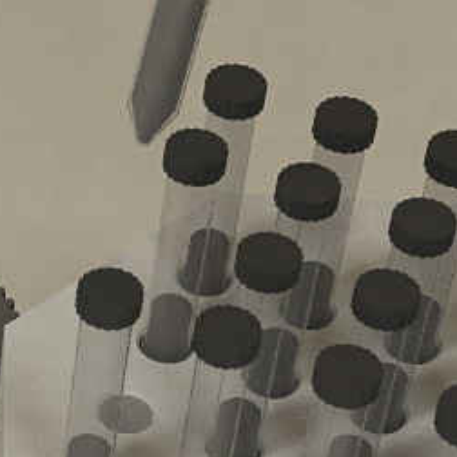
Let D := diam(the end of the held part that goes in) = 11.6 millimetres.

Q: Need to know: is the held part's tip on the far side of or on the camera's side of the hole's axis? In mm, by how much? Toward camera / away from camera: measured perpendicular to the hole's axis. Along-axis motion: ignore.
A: 1 mm to the far side
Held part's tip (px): (142, 143)
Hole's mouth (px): (126, 411)
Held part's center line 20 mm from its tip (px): (162, 69)
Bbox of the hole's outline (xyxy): [98, 392, 154, 431]
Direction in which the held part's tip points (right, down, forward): [-0.13, 0.67, 0.73]
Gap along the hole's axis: 80 mm
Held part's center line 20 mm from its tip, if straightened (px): (152, 68)
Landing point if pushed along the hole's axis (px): (106, 406)
